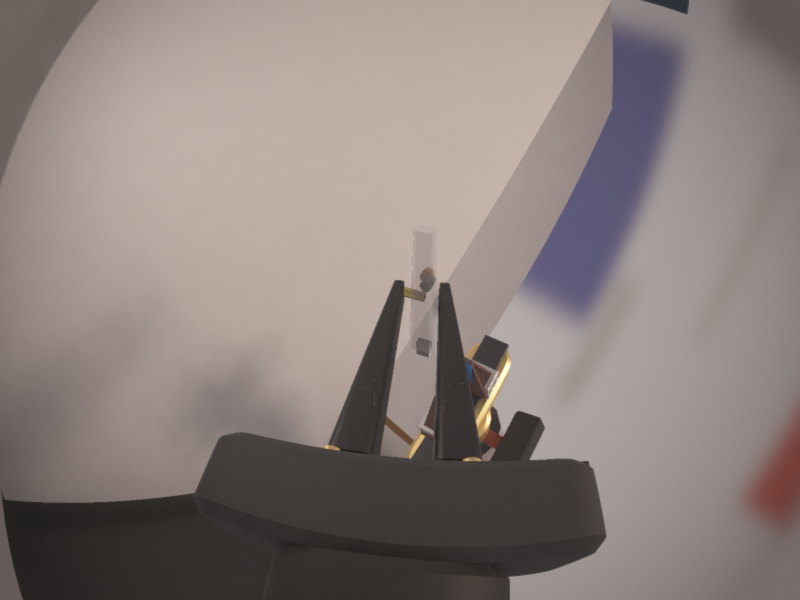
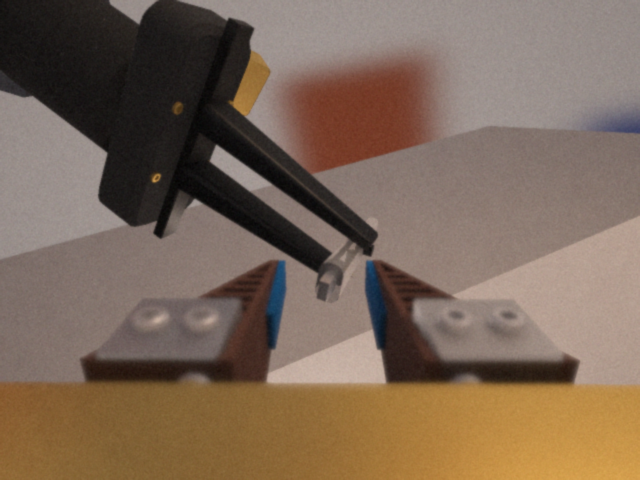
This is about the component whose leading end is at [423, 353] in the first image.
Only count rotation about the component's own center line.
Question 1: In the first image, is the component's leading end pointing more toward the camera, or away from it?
Away
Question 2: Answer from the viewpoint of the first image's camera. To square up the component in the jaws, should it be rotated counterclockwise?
Yes
